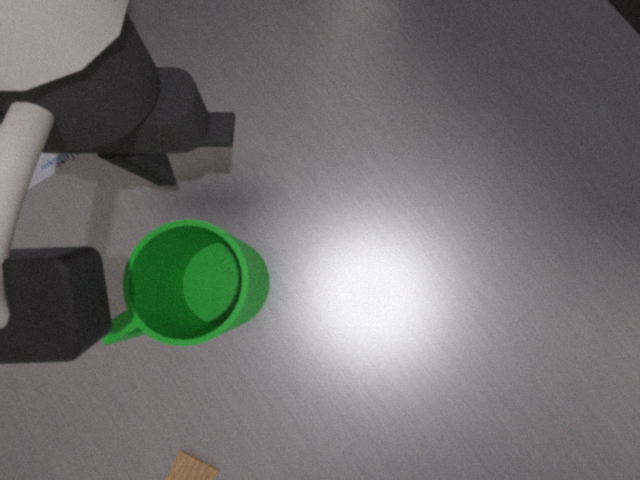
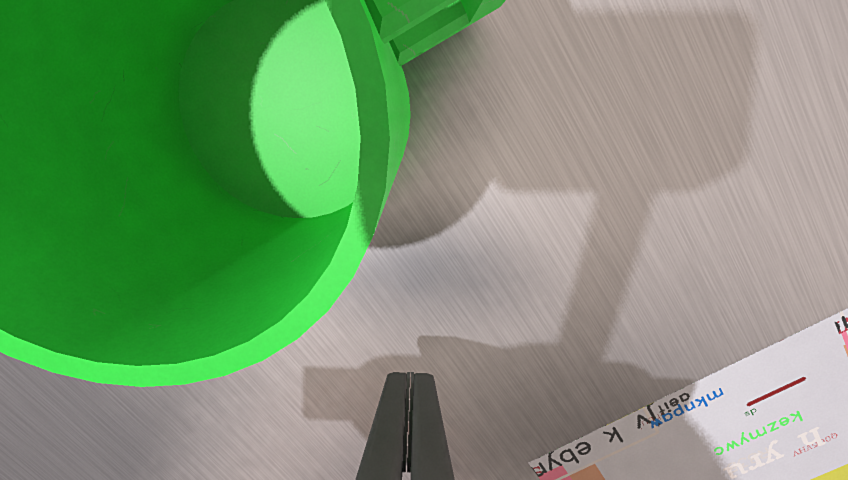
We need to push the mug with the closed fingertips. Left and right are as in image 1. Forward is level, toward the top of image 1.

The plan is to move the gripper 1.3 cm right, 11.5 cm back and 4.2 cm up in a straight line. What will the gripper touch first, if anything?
The mug
